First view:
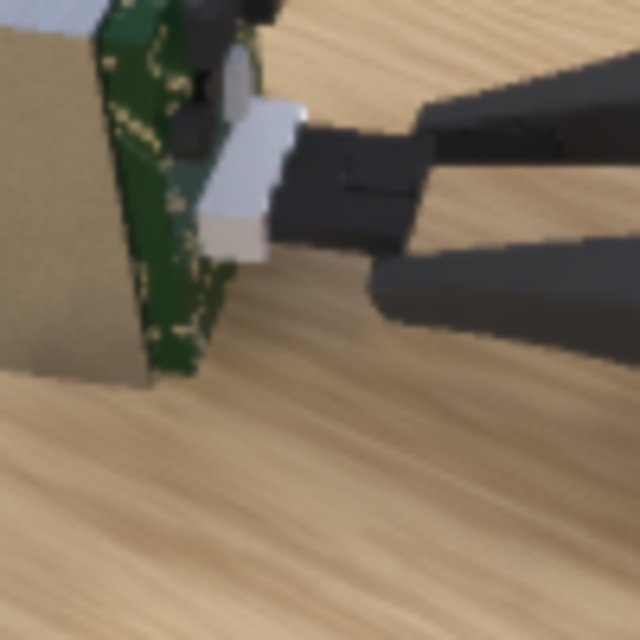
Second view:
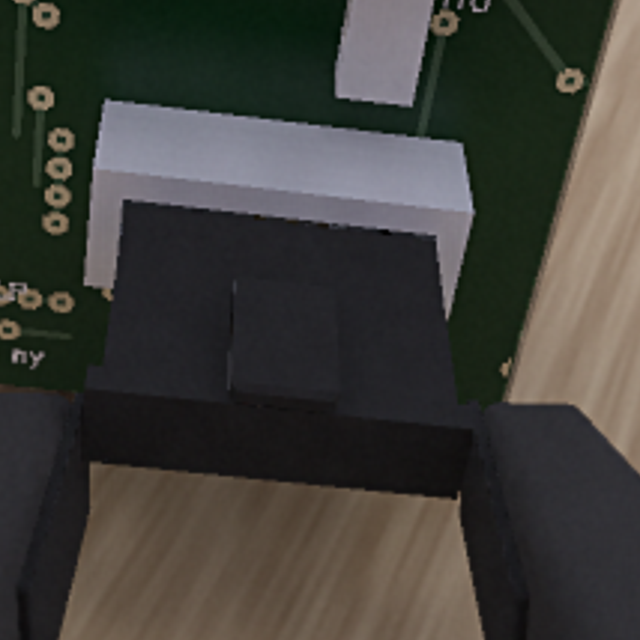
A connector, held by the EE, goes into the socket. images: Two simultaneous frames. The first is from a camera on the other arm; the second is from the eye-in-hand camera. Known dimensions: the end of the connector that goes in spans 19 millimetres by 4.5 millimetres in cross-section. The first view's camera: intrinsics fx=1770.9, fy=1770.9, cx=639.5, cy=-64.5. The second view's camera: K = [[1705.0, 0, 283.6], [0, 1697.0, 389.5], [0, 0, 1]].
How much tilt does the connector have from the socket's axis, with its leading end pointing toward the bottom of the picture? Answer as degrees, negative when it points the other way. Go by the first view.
0
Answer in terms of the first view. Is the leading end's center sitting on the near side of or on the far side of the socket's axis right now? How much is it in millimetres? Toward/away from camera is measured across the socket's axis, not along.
0 mm
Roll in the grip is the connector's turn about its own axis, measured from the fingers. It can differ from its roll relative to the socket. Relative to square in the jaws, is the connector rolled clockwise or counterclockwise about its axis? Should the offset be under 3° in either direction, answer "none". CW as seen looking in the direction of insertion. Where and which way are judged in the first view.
Clockwise
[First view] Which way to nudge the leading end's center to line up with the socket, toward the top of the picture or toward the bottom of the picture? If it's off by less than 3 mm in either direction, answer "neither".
neither
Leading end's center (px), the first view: (286, 181)
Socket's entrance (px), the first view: (284, 181)
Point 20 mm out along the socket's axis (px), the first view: (426, 198)
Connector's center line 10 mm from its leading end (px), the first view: (356, 189)
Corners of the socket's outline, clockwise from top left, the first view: (302, 121), (304, 146), (266, 243), (263, 219)
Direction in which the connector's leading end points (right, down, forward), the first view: [-0.99, -0.11, 0.06]
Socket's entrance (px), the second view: (275, 249)
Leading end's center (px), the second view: (276, 250)
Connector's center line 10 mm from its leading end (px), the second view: (276, 347)
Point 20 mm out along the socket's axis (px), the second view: (274, 459)
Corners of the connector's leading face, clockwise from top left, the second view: (124, 202), (435, 237), (421, 297), (119, 263)
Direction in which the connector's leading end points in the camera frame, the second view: [0.00, -0.62, 0.79]
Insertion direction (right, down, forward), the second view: [0.00, -0.62, 0.79]
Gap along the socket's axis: 0 mm
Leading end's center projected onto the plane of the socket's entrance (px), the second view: (276, 249)
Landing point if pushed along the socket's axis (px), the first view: (284, 181)
